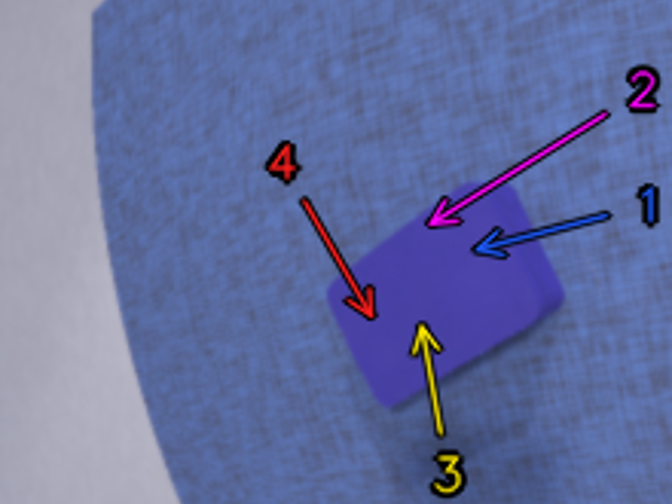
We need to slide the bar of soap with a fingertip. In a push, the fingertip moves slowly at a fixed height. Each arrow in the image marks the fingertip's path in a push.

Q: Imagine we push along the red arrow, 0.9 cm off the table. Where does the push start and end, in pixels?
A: From (304, 201) to (371, 315)

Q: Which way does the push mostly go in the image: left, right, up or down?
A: down

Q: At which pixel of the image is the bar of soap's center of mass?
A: (439, 295)

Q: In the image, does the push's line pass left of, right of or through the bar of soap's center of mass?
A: Left of it

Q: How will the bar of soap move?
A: It slides, and turns counterclockwise by about 25° (seen from above).
